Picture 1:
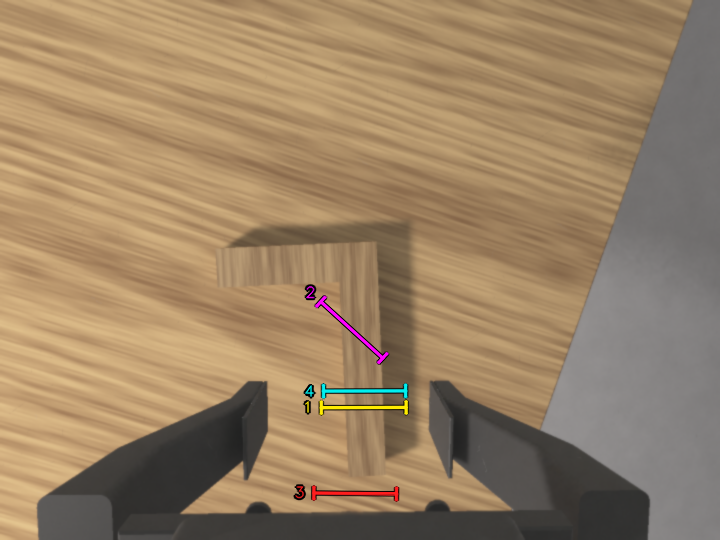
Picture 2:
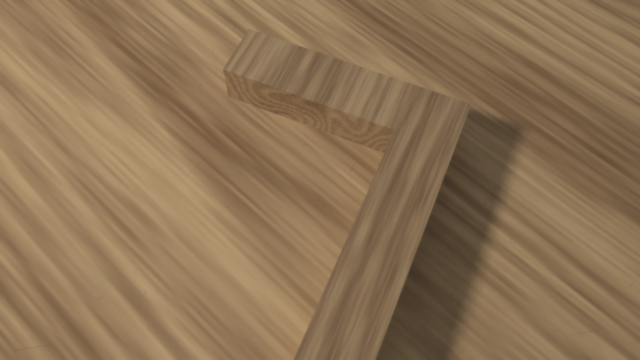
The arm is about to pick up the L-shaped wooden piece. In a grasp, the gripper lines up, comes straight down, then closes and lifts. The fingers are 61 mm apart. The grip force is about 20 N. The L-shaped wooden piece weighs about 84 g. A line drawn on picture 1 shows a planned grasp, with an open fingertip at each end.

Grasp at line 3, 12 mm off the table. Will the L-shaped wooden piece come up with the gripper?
No.
